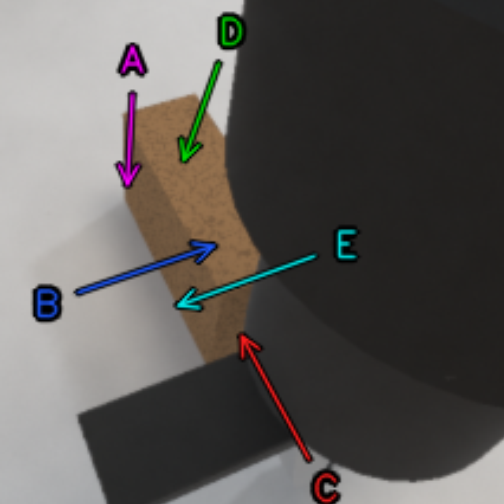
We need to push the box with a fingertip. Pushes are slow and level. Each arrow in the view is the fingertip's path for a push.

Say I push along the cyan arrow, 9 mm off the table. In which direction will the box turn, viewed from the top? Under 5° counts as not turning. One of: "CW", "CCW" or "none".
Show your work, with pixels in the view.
The push goes from (315, 256) to (178, 305).
In the view, it goes mostly left.
The center of mass is at (201, 226). Projected to the push's height, it's at (198, 251).
The push's line passes below the center of mass.
Pushing left, below the center of mass, turns it clockwise.
Answer: CW
